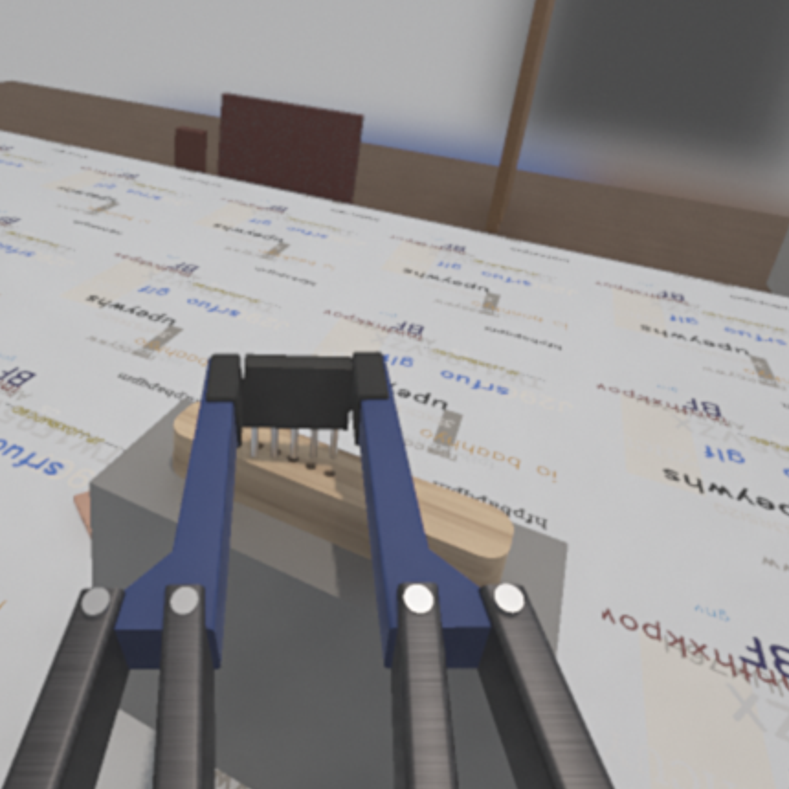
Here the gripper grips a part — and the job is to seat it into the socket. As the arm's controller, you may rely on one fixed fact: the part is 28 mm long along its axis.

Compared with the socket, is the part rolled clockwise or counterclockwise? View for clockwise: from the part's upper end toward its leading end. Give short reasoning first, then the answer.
Across its leading end, its midline runs from (250, 454) to (336, 457)
Matched to the socket, that would run from (255, 443) to (333, 469)
So it's rolled about 26° counterclockwise
So: Counterclockwise
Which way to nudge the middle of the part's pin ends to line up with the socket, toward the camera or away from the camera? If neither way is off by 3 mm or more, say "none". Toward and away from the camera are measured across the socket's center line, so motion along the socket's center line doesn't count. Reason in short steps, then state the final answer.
Leading end at (293, 455), socket at (292, 458)
Gap along the axis ≈ 0.7 mm
Pushed straight in, it lands at (293, 458)
Its miss has a component of 0.7 px away from the camera
Scale that way ≈ 2.55 px/mm
Offset = 0.7 / 2.55 = 0.3 mm
So: none
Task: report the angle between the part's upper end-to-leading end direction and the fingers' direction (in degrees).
105°
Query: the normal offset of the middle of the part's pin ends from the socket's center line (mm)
0.3 mm
